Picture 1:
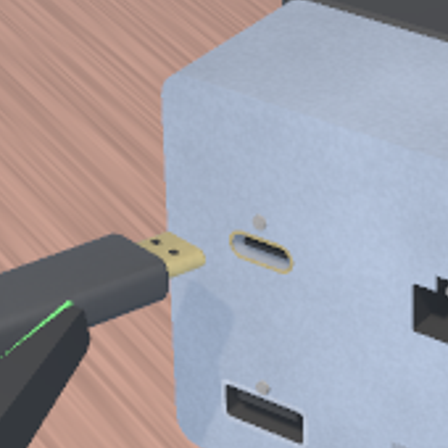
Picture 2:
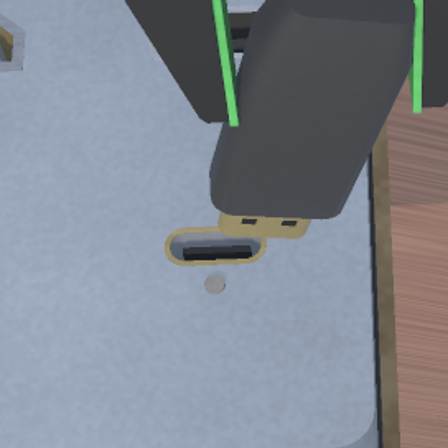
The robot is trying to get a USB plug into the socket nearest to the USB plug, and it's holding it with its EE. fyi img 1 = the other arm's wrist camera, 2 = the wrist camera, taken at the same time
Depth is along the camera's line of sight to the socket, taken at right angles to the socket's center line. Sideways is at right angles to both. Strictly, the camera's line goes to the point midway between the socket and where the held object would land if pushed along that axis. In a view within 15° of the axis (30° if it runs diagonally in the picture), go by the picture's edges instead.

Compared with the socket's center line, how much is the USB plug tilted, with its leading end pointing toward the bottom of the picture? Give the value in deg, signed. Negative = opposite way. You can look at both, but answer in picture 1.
13
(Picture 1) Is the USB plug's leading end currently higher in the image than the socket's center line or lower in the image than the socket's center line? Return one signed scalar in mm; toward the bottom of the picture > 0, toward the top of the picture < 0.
-5.9
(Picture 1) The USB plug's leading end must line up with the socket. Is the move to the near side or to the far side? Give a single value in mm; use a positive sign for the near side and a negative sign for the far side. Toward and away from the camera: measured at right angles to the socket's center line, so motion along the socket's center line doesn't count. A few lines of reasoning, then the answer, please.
Picture 1: leading end at x=186, y=248, socket at x=261, y=251
Picture 2: leading end at x=262, y=226, socket at x=215, y=245
Let g be the gap along the axis, d the offset away from picture 1's camera, and s the offset downward in picture 1
s ≈ -5.9 mm
In picture 1 it looks 7.2 mm out along the axis: 0.73 g + 0.69 d + 0.01 s = 7.2
In picture 2 it looks 4.6 mm across the axis (right is positive): 0.84 d - 0.54 s = 4.6
Solving: g = 8.4 mm, d = 1.7 mm
=> 1.7
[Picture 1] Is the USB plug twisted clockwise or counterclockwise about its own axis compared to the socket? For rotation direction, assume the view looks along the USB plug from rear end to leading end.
counterclockwise
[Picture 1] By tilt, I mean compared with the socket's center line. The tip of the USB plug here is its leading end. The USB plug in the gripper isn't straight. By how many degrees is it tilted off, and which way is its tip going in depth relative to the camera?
8°, tip toward the camera
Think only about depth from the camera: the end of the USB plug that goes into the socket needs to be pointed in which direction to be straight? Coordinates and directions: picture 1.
Away from the camera
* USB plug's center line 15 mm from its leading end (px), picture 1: x=88, y=284
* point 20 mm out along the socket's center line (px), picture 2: x=187, y=130
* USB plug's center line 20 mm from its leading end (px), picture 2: x=305, y=114
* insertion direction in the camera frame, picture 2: [0.01, 0.40, 0.92]
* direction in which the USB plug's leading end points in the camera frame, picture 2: [-0.25, 0.34, 0.91]
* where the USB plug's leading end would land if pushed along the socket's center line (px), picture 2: x=270, y=270
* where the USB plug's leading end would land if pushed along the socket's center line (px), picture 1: x=226, y=219
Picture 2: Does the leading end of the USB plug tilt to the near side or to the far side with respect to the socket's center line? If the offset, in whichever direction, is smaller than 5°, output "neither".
far side
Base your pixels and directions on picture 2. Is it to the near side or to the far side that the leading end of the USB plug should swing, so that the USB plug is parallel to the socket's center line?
near side
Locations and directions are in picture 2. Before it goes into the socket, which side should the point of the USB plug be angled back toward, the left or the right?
It should be angled back toward the right.
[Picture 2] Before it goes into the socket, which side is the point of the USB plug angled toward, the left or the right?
It's angled toward the left.
